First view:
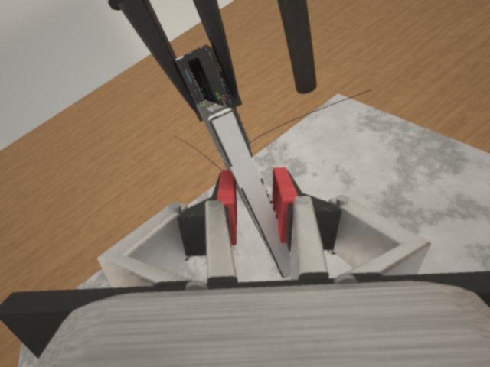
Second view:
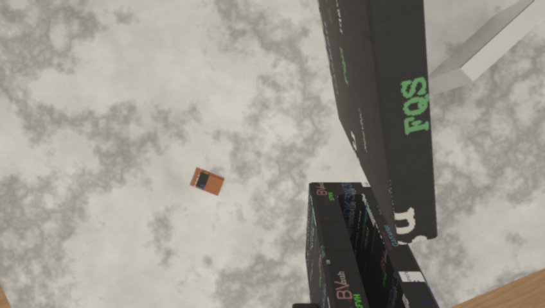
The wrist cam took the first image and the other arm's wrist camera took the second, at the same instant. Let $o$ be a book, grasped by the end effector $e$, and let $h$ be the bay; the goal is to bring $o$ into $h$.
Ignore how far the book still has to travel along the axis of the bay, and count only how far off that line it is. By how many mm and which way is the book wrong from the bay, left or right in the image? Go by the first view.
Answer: 8.8 mm right
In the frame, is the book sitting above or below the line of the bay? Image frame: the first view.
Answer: Below
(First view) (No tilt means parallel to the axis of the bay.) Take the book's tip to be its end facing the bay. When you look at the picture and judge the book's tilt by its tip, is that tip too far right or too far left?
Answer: The tip is too far left.
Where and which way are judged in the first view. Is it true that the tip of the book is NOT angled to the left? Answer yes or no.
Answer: no
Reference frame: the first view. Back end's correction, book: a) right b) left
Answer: b
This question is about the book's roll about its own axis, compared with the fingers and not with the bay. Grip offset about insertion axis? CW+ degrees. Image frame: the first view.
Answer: -20°
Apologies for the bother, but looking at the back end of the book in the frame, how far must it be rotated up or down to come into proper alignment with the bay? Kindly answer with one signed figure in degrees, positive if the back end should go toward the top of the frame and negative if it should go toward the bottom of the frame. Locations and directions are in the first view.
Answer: -5°
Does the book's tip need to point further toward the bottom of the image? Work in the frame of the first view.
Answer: No
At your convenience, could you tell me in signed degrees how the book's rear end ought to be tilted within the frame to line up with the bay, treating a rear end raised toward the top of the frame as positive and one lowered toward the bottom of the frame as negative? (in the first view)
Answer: -5°
